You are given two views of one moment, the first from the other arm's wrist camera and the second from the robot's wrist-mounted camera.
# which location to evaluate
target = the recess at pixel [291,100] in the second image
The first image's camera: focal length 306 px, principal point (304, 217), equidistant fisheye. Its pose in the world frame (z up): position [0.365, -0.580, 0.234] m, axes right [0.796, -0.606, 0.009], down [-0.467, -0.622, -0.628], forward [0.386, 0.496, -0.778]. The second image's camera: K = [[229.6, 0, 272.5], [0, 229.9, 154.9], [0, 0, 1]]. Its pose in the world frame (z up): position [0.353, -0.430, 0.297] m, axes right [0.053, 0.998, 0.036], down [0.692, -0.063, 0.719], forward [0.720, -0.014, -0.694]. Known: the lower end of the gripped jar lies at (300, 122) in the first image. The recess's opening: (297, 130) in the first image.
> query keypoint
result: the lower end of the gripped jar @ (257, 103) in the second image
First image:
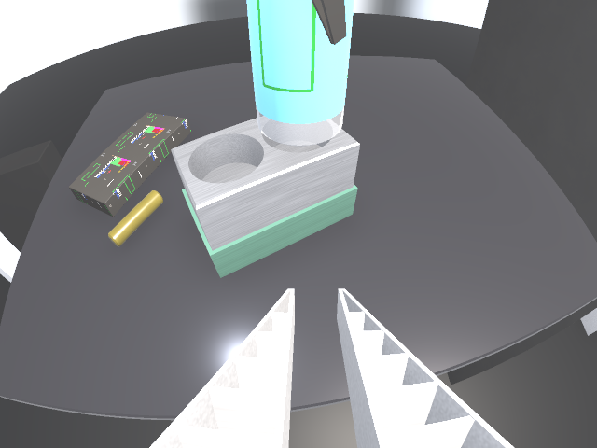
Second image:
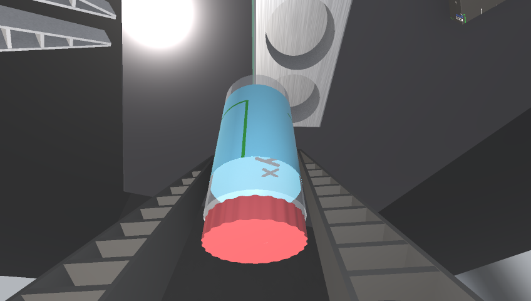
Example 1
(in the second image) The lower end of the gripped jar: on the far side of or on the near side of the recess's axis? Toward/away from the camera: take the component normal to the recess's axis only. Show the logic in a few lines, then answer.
The second image: leading end at (257, 103), recess at (291, 100)
The first image: leading end at (300, 122), recess at (297, 130)
Let g be the gap along the axis, d the offset away from the second image's camera, and s the offset to the right in the second image
s ≈ -32.6 mm
In the second image it looks -3.5 mm out along the axis: 0.55 g + 0.83 d + 0.1 s = -3.5
In the first image it looks 5.3 mm out along the axis: 0.82 g + 0.35 d + 0.45 s = 5.3
Solving: g = 34.1 mm, d = -22.9 mm
Final answer: Near side
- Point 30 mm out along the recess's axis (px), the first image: (297, 99)
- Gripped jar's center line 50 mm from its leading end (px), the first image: (300, 51)
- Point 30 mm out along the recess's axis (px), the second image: (294, 118)
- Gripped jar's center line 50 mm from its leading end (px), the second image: (257, 141)
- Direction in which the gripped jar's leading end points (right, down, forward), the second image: [-0.04, -0.72, 0.69]
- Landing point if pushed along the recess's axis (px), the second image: (258, 84)
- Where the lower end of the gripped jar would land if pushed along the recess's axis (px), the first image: (300, 161)
